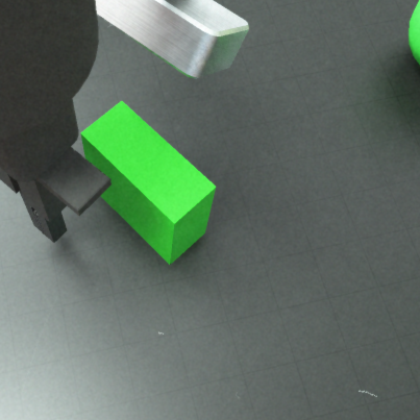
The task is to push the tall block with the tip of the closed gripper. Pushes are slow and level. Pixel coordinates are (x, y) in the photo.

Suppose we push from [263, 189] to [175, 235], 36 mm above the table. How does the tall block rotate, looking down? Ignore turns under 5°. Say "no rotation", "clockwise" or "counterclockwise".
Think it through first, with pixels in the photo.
In the photo, it goes mostly left.
The center of mass is at [146, 186]. Projected to the push's height, it's at [146, 181].
The push's line passes below the center of mass.
Pushing left, below the center of mass, turns it clockwise.
Answer: clockwise
